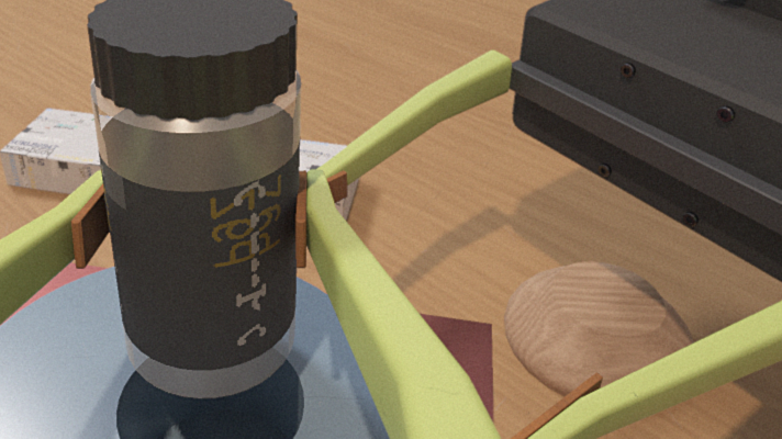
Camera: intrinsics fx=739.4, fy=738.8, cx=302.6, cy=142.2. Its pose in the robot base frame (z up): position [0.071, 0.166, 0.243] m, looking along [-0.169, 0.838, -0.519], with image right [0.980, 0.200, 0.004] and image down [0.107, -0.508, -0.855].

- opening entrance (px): (211, 401)
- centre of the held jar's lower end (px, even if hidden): (211, 336)
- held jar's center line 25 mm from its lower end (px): (207, 258)
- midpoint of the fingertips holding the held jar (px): (210, 190)
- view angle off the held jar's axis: 44.4°
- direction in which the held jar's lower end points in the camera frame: [-0.02, 0.86, 0.52]
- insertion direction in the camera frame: [0.00, 0.85, 0.52]
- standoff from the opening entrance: 12 mm
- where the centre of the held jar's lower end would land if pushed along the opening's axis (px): (214, 369)
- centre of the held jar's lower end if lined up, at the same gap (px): (208, 368)
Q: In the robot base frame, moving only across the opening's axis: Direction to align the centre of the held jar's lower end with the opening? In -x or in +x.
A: +x
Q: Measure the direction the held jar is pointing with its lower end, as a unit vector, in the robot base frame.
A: [-0.02, -0.01, -1.00]
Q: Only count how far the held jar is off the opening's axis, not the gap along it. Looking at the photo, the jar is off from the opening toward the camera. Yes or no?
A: No
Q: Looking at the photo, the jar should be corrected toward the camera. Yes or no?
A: Yes
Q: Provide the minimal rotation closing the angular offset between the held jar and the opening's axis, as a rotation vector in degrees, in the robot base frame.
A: [0, -1, 0]
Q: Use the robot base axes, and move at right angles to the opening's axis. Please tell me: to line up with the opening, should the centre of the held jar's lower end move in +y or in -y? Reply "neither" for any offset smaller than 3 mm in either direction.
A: -y
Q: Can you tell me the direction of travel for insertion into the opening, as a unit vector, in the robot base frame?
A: [0.00, 0.00, -1.00]
